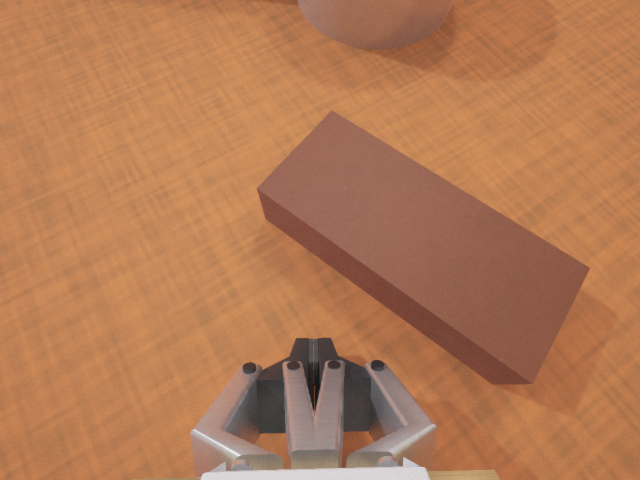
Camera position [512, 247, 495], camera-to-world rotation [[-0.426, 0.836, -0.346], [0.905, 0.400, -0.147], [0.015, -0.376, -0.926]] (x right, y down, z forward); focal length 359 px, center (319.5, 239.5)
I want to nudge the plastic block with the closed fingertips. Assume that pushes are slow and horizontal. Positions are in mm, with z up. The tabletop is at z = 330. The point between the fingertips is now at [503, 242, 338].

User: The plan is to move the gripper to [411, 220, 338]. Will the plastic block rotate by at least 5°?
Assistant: Yes.
